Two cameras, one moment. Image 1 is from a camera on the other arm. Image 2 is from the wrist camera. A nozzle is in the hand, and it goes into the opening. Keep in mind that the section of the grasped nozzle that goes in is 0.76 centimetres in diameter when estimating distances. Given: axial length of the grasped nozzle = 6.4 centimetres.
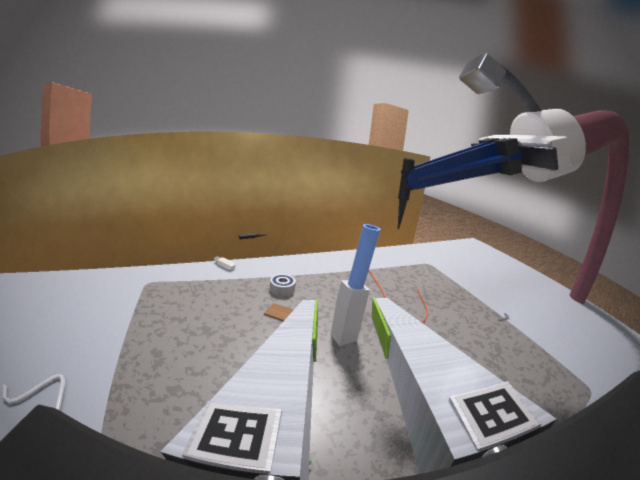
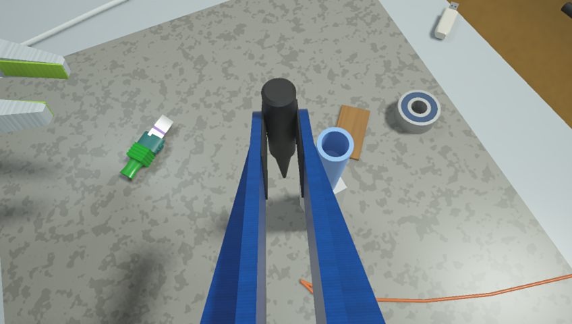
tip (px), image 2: (284, 176)
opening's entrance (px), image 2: (335, 144)
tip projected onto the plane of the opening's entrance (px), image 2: (284, 182)
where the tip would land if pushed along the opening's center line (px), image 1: (395, 238)
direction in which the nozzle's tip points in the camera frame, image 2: [0.02, 0.43, 0.90]
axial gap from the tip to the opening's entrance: 9 mm
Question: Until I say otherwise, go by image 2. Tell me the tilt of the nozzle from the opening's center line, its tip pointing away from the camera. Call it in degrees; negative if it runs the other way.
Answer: -6
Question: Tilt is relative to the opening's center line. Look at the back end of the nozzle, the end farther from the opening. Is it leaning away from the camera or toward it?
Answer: Away
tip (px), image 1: (398, 229)
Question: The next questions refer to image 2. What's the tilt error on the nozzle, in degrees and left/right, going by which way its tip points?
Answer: 2° right
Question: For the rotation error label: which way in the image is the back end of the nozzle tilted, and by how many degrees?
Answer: Left, 2°
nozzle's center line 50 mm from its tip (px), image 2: (280, 115)
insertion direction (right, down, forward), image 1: [-0.20, 0.93, 0.32]
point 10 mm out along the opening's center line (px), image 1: (374, 217)
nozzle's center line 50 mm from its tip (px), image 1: (407, 174)
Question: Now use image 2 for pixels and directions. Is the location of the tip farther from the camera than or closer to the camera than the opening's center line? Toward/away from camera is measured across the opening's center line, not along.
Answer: closer
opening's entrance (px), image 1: (371, 227)
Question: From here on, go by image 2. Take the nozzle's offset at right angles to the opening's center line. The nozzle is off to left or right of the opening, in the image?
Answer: Left
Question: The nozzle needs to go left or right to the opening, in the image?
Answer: Right
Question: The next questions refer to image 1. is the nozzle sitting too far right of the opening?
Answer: yes
